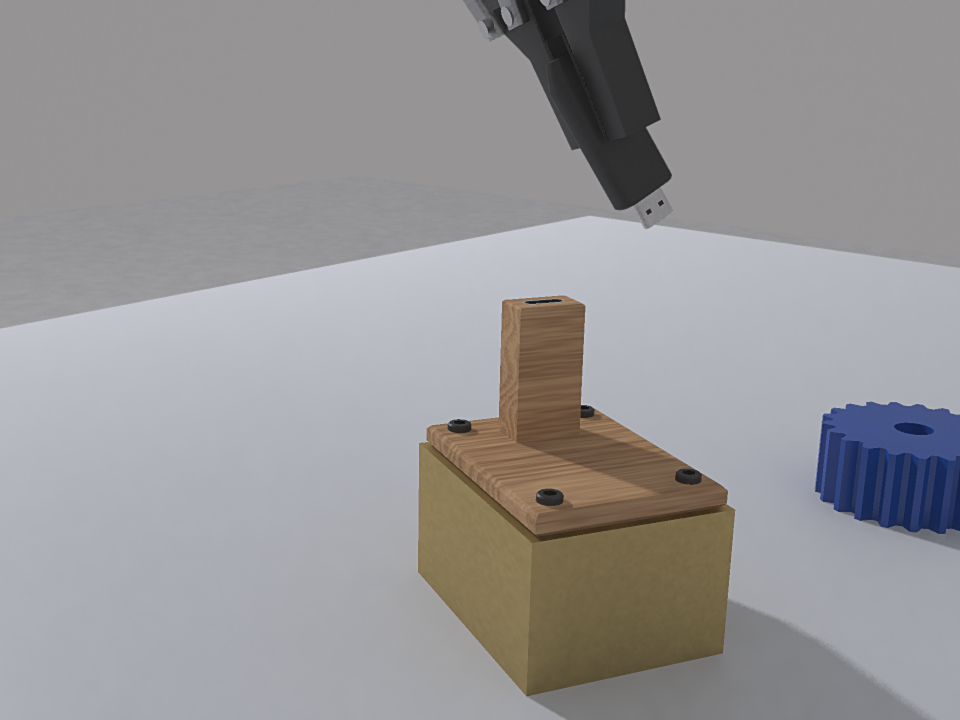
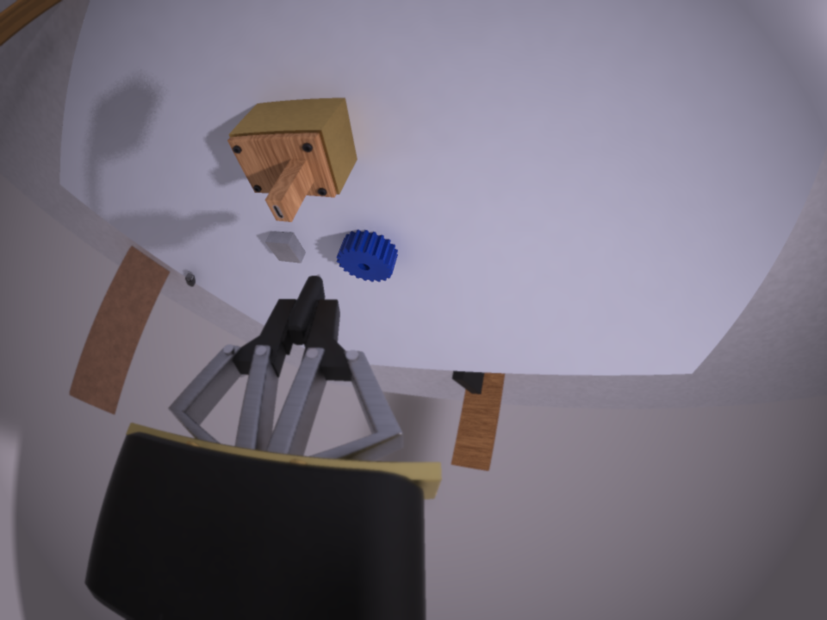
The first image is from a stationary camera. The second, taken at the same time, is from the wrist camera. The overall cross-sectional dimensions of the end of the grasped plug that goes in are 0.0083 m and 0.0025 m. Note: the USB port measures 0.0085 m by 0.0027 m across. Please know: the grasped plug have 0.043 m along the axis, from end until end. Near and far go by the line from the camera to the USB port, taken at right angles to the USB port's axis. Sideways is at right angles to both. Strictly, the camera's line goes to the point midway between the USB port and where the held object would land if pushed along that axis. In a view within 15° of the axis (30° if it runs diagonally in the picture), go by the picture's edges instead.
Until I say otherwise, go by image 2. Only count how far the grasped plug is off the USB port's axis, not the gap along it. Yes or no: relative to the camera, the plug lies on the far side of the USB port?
Yes

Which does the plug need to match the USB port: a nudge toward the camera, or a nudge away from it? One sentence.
It needs a nudge toward the camera.

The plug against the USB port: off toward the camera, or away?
away

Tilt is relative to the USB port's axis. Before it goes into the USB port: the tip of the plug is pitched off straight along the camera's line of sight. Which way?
Away from the lens

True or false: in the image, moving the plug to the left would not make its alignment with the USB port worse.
True

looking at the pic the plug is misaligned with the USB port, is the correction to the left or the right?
to the left

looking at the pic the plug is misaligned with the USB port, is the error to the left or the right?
to the right
